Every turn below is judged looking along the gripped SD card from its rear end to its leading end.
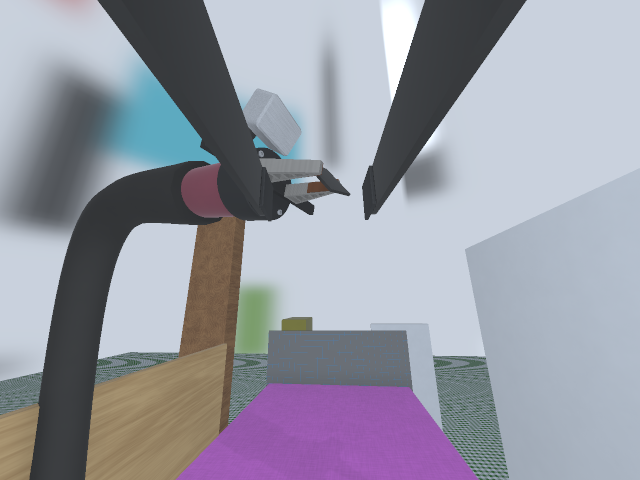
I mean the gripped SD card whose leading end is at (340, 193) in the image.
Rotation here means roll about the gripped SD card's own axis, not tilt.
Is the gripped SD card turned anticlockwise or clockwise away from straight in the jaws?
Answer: clockwise
